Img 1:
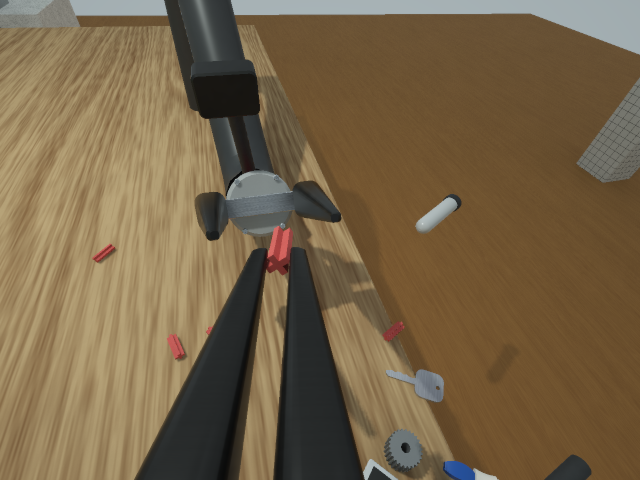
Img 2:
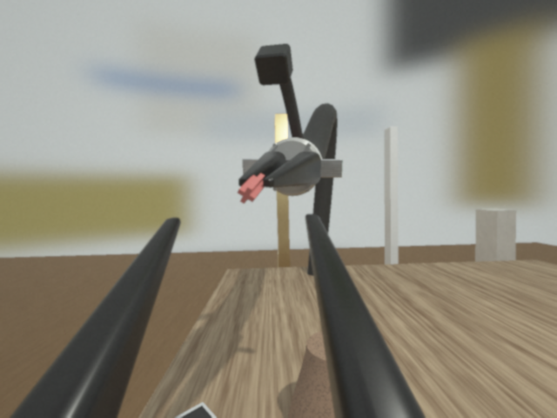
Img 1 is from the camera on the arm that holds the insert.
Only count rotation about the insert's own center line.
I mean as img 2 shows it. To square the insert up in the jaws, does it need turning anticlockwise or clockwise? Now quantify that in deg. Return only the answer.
31 degrees anticlockwise
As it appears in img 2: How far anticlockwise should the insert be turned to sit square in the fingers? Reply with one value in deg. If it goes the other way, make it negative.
31
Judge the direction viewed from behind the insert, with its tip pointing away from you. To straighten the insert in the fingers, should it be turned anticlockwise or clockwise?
clockwise
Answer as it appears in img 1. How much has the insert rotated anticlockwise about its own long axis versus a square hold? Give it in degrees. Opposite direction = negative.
31
